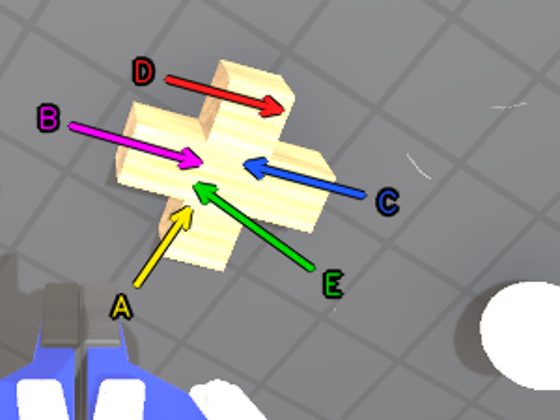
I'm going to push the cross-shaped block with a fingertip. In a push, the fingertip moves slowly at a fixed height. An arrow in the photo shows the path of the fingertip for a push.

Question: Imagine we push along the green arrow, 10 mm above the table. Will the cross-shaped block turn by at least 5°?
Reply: Yes
